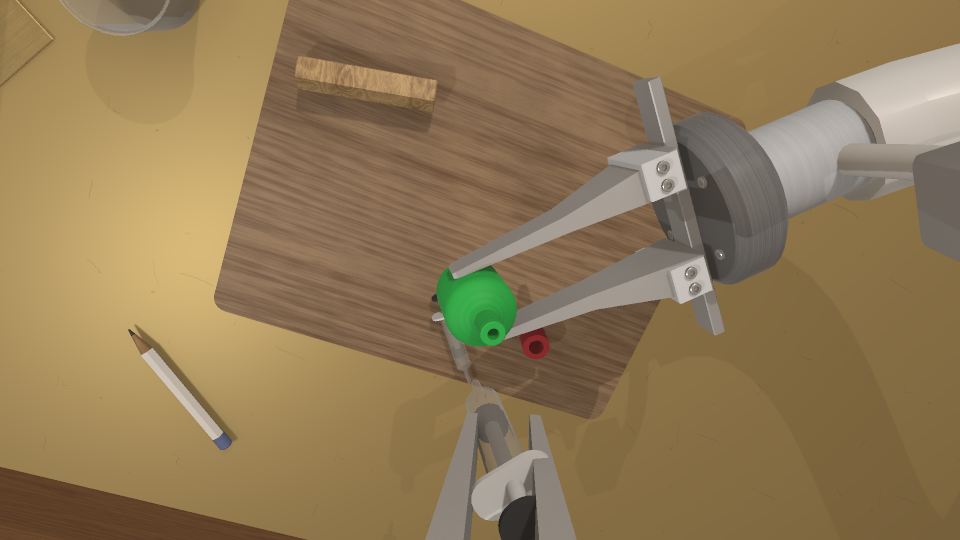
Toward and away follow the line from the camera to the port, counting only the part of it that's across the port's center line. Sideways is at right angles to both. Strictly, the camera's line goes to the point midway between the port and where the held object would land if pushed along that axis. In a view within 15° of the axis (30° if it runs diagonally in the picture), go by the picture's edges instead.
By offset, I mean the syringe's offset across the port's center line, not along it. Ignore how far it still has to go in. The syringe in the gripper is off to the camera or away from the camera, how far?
Away from the camera, 6 mm.
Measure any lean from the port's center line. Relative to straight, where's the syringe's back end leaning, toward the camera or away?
It's leaning toward the camera.
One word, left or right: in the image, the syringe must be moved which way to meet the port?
right
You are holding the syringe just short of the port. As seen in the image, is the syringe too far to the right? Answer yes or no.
No
